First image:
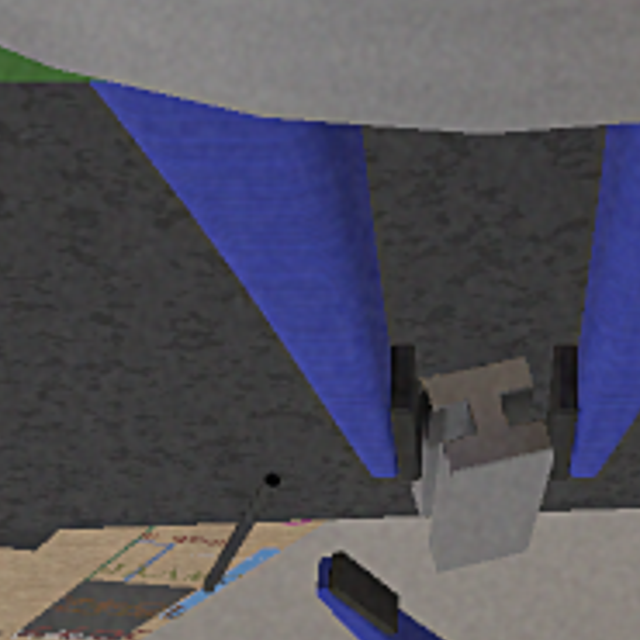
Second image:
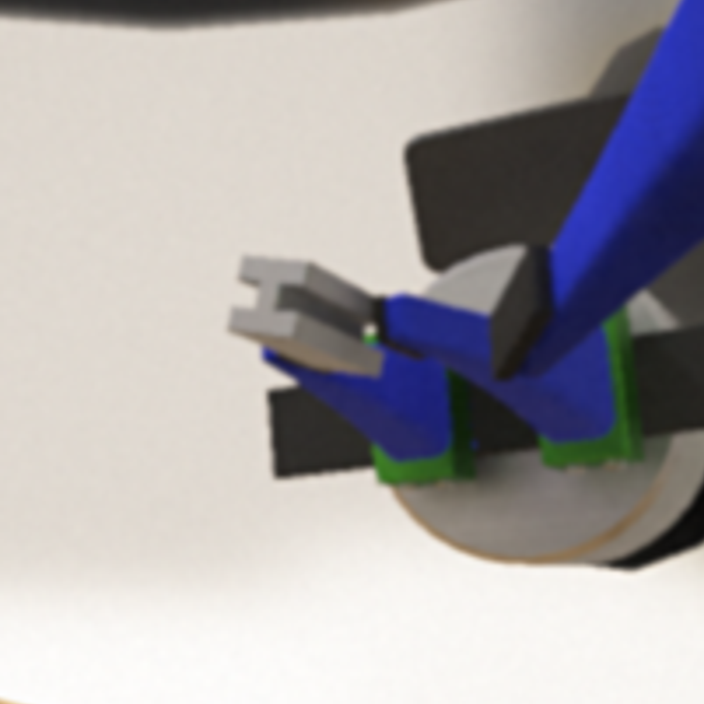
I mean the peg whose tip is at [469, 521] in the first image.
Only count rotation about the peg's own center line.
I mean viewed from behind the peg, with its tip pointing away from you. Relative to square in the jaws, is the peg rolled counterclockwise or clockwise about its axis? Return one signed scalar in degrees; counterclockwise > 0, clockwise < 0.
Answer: 16
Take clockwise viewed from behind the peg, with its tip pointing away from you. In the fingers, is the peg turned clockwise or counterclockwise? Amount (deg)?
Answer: counterclockwise, 16°
